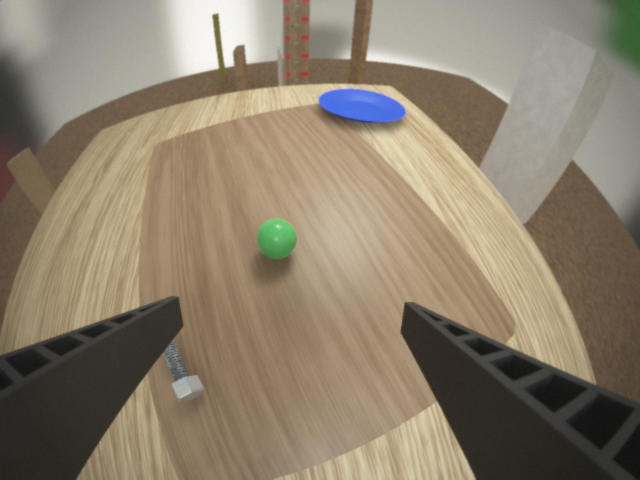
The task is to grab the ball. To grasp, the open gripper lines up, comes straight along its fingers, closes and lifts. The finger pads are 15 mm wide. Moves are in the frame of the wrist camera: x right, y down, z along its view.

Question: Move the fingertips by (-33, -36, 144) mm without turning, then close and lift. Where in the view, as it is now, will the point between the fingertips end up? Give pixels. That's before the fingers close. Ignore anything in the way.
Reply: (272, 238)

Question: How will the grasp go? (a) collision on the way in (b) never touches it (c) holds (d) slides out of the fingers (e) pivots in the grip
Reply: c

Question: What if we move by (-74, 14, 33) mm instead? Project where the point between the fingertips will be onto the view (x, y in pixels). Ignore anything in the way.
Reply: (180, 315)

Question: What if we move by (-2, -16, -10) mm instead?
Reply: (277, 287)

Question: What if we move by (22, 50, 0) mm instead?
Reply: (336, 411)

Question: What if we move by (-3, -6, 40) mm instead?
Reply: (291, 288)

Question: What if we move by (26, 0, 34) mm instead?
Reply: (341, 300)

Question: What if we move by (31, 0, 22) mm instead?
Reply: (352, 306)

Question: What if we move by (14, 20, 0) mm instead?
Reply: (319, 362)

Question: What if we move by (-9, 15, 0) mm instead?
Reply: (268, 349)
